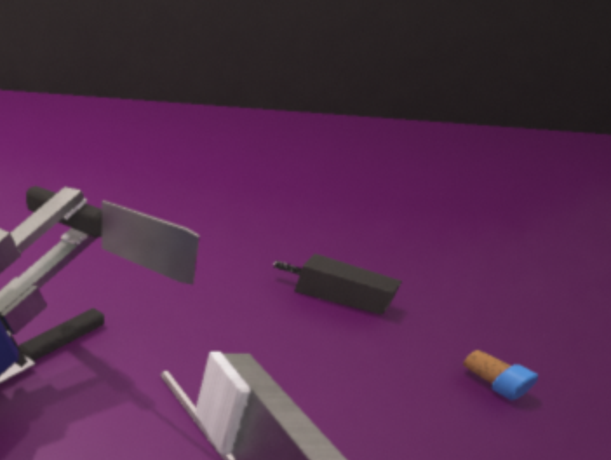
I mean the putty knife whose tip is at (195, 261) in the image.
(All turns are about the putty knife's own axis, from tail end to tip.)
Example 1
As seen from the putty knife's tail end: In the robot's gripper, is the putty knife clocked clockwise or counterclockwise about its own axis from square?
Counterclockwise
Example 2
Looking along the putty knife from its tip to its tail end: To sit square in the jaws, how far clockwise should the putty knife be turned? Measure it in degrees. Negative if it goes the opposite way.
-20.1
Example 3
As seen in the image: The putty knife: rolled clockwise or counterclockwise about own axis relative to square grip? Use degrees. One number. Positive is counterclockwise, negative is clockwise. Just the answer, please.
-20.1
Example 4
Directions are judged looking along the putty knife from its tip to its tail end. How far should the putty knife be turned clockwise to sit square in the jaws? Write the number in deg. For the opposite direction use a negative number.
-20.1
